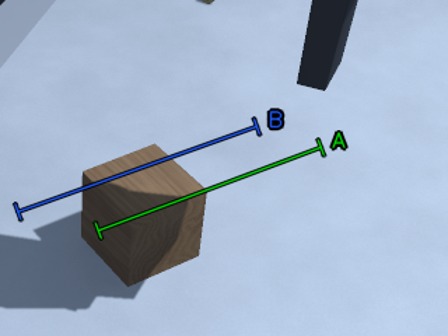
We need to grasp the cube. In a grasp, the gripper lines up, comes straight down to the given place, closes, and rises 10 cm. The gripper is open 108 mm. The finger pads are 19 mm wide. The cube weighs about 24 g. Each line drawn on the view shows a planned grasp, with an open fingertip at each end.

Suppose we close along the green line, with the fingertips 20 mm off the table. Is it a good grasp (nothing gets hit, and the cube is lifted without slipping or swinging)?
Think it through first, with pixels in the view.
Open fingertips: (98, 230) and (320, 147)
Way in: clear.
The fingers overlap it by 15 mm from their tips.
Width at the pads: 34 mm
Once gripped, the pads press on it head-on.
Weight: about 24 g
Center of mass: (141, 214), 2 mm horizontally from the middle of where it's gripped
The pads can hold that.
Answer: Yes
